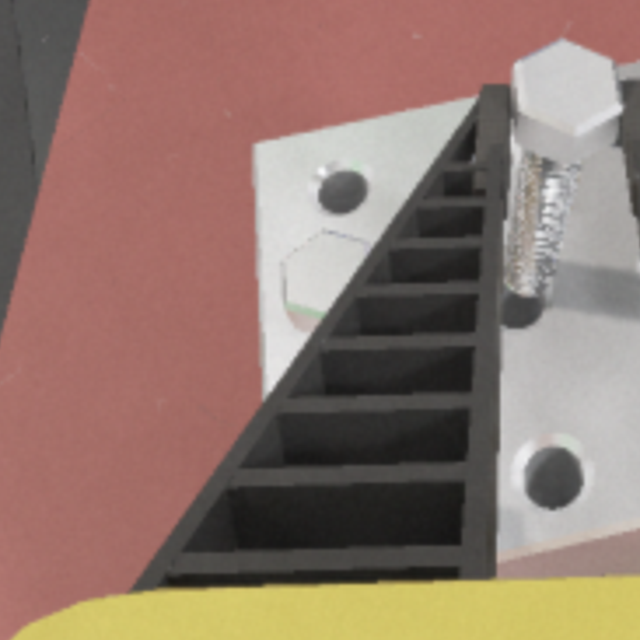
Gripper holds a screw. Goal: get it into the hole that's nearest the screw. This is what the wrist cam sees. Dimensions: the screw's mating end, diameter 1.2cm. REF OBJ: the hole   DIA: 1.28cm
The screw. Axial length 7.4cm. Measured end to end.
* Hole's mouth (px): (516, 298)
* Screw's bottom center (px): (527, 273)
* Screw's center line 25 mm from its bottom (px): (539, 218)
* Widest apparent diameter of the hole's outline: 57 px
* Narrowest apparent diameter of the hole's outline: 51 px
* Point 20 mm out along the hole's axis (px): (507, 255)
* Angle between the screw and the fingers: 65°
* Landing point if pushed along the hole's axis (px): (528, 278)
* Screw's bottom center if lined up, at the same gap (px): (515, 293)
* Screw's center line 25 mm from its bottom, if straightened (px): (515, 216)
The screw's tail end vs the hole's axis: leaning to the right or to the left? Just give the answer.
Right
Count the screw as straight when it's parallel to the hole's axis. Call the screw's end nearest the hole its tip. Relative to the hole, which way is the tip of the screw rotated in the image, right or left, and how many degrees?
Left, 11 degrees
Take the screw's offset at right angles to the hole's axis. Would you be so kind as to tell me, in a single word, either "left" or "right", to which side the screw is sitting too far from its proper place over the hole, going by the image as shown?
right
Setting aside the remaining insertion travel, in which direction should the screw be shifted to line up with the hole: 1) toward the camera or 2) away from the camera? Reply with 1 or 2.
1
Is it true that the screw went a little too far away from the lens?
Yes
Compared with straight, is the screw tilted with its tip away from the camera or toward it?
It's tilted with its tip away from the camera.
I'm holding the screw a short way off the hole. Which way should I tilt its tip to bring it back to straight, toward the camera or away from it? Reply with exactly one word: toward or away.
toward
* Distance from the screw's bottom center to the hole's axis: 5.5 mm
